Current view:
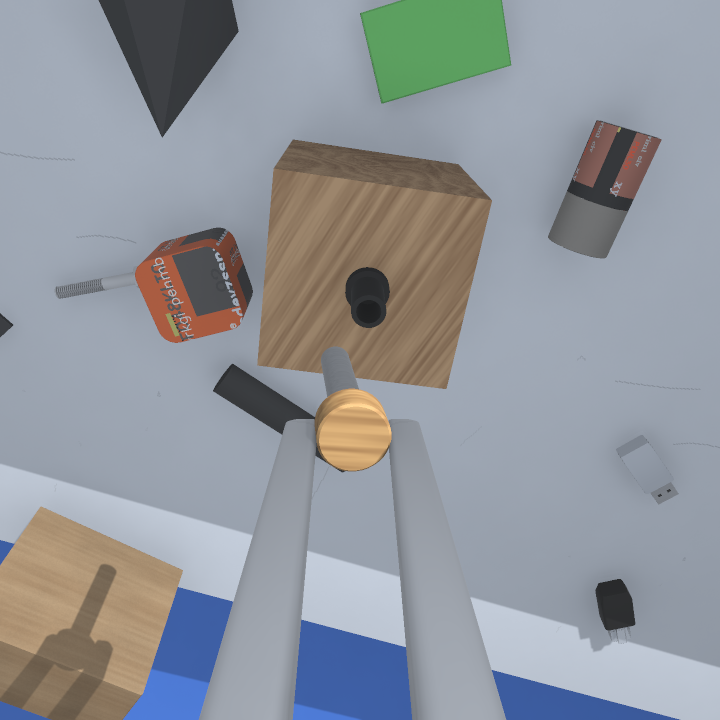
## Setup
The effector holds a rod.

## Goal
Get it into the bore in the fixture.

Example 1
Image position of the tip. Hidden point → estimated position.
[335, 360]
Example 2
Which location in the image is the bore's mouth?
[368, 311]
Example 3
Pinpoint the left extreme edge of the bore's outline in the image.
[356, 311]
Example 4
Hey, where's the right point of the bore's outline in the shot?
[381, 311]
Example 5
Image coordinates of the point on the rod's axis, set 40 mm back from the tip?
[350, 424]
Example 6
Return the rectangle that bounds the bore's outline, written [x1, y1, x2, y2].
[356, 300, 381, 323]
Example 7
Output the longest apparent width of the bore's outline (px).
25 px
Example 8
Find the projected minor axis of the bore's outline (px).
23 px
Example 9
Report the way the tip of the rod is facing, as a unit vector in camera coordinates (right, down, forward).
[-0.11, -0.32, 0.94]
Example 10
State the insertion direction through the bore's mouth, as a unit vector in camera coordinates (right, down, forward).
[0.00, -0.44, 0.90]
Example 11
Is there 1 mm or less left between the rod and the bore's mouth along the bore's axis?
no
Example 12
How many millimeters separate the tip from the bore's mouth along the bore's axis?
32.0 mm
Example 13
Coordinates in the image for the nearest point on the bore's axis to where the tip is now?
[371, 357]
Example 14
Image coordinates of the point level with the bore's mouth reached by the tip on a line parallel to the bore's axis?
[337, 314]
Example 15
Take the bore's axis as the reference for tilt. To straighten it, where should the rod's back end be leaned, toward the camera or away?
It should be leaned away from the camera.
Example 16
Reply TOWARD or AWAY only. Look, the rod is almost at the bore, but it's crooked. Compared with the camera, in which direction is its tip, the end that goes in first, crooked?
AWAY
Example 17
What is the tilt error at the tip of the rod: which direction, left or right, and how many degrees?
Left, 6°
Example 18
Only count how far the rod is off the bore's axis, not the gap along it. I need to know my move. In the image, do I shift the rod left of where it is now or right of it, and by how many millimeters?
Right of it, 9.8 mm
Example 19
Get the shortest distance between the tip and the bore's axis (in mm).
9.8 mm
